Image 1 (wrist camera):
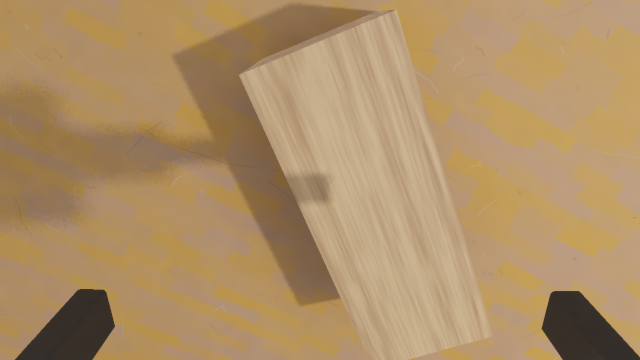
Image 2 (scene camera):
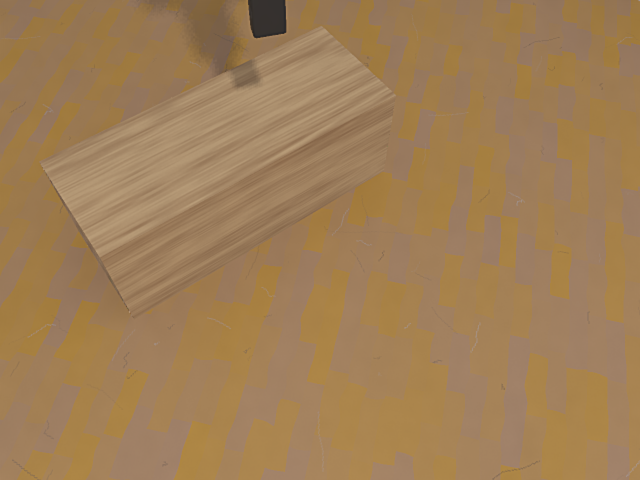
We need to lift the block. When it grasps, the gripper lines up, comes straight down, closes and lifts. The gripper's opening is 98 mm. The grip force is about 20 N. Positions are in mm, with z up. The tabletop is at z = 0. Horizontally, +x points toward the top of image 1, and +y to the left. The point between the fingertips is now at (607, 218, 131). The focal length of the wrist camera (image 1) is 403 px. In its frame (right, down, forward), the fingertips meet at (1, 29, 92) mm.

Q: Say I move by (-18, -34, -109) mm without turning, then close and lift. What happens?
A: It's held firmly, and lifts cleanly.

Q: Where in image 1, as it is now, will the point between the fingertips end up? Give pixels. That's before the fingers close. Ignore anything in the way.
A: (395, 188)

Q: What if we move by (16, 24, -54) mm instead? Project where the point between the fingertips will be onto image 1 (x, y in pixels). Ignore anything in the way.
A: (255, 160)

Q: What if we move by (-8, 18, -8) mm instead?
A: (256, 310)

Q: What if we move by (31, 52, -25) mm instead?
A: (125, 144)

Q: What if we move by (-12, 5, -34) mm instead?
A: (309, 267)
